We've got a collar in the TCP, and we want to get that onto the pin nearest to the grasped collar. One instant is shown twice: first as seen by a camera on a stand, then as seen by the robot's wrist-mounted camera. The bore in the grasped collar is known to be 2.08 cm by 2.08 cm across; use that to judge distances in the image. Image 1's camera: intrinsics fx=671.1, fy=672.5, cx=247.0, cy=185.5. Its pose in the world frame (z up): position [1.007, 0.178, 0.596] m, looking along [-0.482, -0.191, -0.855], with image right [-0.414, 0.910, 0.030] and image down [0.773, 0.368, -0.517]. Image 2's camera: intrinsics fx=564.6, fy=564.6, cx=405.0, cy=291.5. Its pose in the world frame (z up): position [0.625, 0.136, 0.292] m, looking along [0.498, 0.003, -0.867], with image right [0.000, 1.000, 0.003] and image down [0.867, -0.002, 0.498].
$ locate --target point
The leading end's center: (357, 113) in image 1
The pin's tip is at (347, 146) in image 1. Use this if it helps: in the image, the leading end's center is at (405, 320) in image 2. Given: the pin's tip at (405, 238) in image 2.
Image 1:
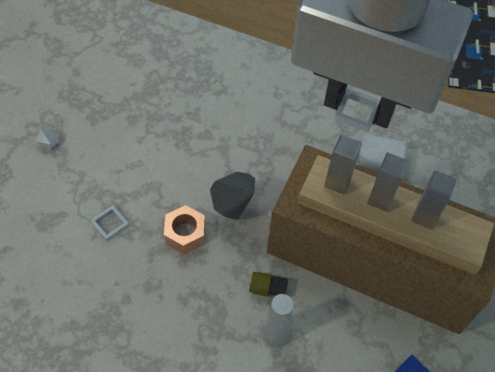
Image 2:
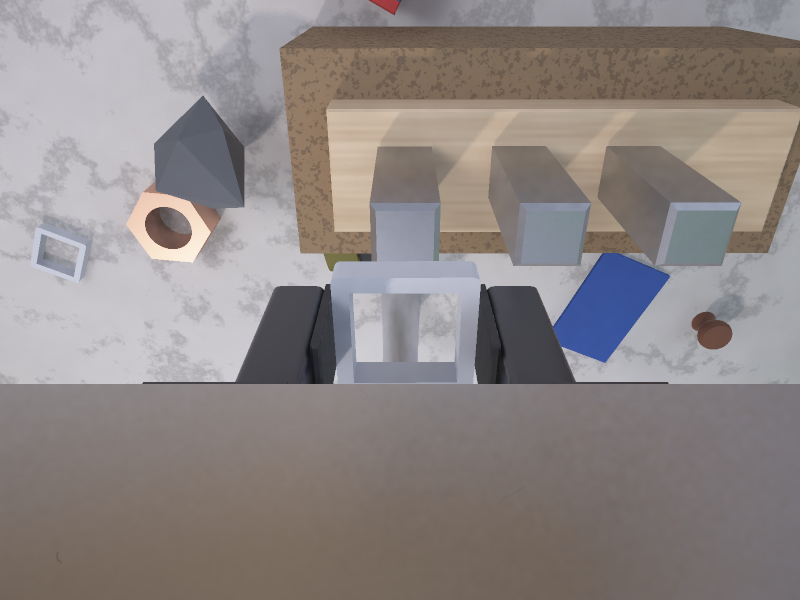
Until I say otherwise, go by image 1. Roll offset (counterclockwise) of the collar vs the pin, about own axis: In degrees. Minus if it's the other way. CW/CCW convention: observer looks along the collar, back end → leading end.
0.0

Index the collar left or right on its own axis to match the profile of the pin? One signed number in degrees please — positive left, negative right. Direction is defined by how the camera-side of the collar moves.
0.0

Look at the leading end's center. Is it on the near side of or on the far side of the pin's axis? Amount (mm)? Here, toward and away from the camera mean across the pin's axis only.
far side, 0.9 mm

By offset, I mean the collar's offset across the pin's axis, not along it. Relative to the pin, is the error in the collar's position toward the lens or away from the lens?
Away from the lens
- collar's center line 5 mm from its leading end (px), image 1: (358, 109)
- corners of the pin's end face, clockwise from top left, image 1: (342, 135), (360, 142), (353, 156), (335, 149)
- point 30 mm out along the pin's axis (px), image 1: (353, 123)
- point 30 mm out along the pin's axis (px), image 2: (405, 293)
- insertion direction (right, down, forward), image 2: [0.00, -0.50, 0.87]
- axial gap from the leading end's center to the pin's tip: 42.5 mm
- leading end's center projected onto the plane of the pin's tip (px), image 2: (405, 234)
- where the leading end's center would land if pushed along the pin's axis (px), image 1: (348, 145)
